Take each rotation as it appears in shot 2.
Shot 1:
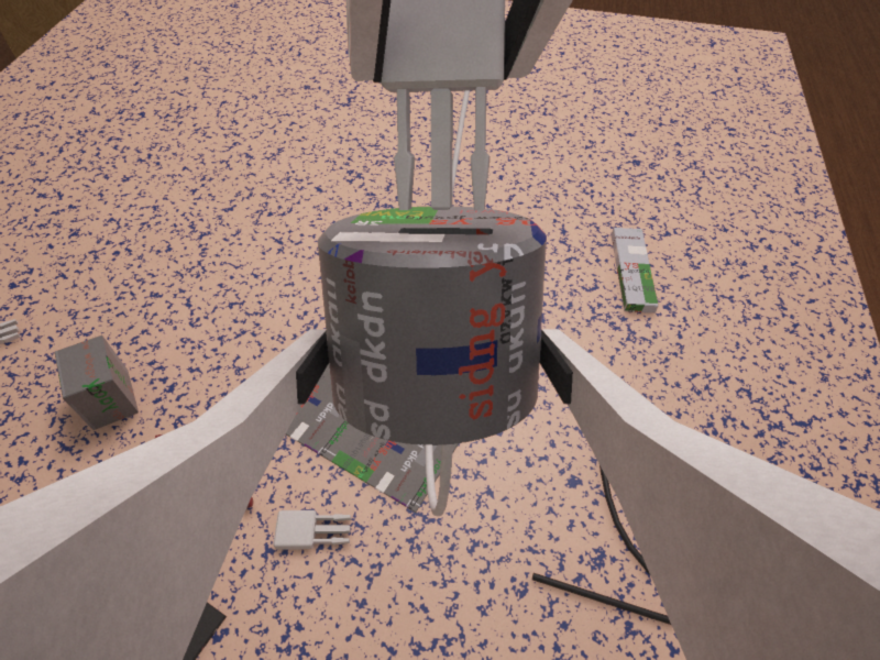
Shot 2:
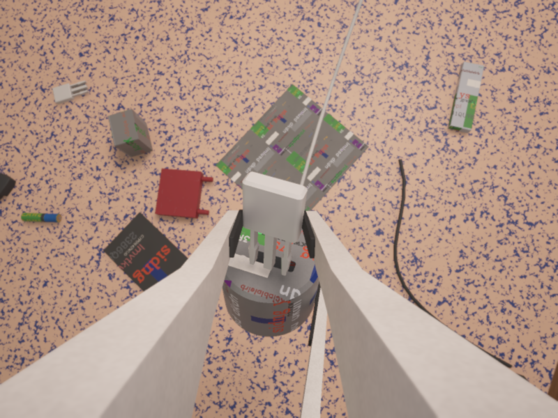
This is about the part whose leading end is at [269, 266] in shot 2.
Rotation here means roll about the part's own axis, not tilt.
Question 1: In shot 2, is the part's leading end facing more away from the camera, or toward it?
Away
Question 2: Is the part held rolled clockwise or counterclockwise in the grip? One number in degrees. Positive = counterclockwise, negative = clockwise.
-21
